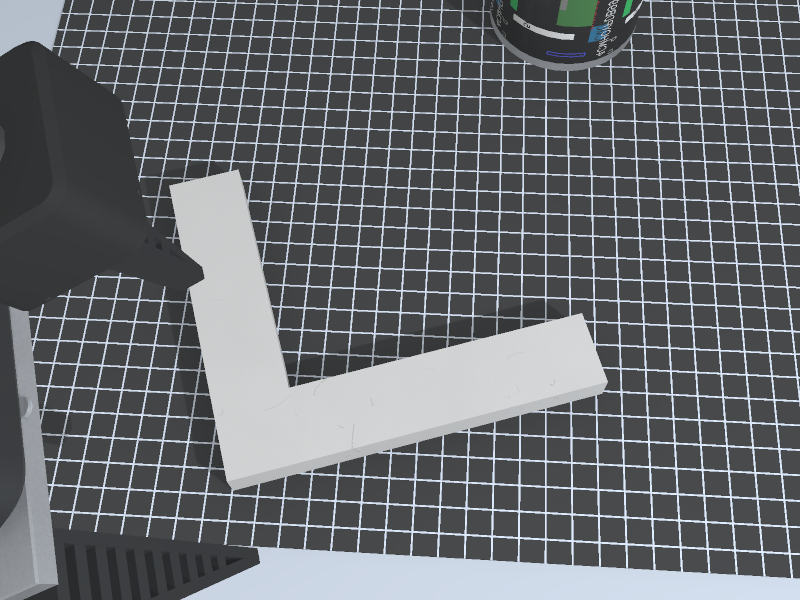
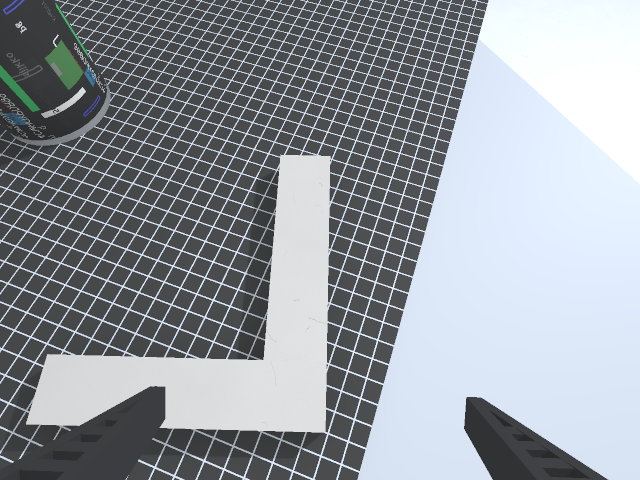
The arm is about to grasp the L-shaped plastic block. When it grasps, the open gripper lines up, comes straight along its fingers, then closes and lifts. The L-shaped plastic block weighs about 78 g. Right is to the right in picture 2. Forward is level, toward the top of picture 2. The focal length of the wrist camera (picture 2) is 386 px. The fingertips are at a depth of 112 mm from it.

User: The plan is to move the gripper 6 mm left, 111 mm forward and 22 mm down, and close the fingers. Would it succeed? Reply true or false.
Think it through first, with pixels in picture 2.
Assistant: Open fingertips: (208, 143) and (397, 149)
Their height above the table: 49 mm
Way in: clear.
Between the pads: nothing. They close 39 mm short of it.
Answer: false

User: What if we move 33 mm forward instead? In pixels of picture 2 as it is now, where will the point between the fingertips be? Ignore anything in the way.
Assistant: (315, 298)

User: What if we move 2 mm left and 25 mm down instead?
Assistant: (310, 409)

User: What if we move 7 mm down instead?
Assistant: (315, 408)
